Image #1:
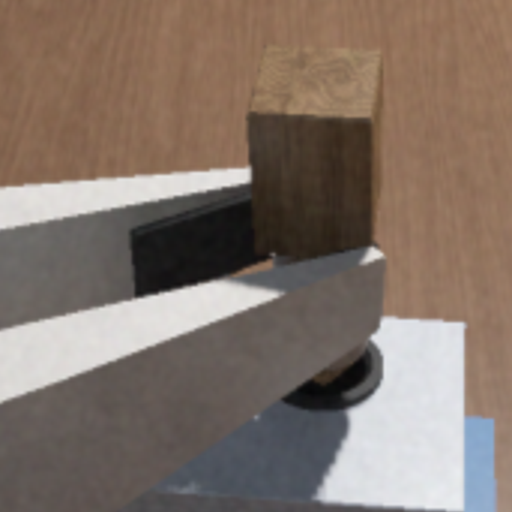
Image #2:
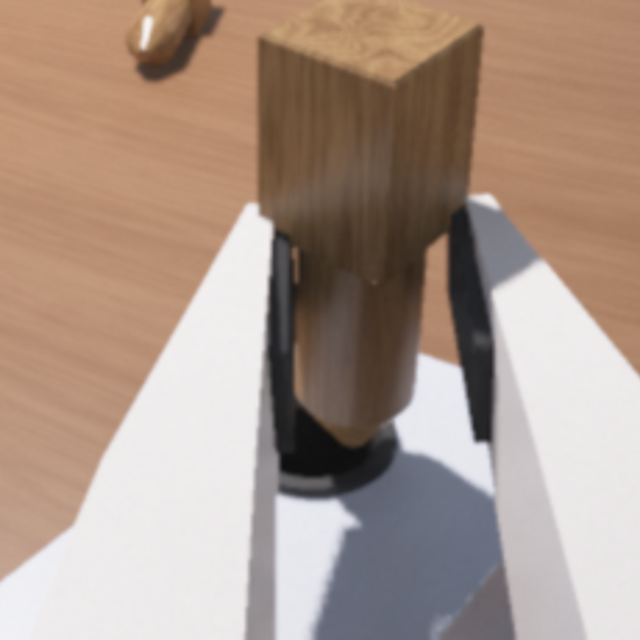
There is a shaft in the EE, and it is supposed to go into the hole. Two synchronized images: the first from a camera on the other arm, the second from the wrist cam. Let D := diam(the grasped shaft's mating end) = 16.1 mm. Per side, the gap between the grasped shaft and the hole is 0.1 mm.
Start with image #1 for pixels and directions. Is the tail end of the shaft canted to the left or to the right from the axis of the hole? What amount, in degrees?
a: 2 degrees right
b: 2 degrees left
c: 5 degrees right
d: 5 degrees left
b
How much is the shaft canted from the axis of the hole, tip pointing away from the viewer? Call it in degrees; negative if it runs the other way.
5
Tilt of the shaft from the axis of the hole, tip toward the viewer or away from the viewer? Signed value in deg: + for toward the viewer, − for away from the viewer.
-5
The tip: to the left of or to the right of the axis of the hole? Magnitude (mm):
0 mm
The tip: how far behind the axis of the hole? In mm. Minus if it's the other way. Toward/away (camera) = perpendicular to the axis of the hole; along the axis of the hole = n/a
-6
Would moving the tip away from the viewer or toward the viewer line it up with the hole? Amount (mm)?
6 mm away
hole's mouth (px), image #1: (322, 361)
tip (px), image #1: (323, 375)
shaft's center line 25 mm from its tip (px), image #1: (321, 271)
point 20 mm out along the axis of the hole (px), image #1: (324, 274)
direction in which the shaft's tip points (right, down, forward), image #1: [0.02, 0.71, 0.71]
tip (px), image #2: (352, 436)
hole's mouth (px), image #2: (316, 434)
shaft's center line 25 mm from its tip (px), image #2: (359, 295)
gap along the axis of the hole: 2 mm
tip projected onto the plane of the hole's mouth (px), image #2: (353, 446)
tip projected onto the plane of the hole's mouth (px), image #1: (323, 383)
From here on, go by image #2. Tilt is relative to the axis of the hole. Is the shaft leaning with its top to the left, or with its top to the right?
Top to the right
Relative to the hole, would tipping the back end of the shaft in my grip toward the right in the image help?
No
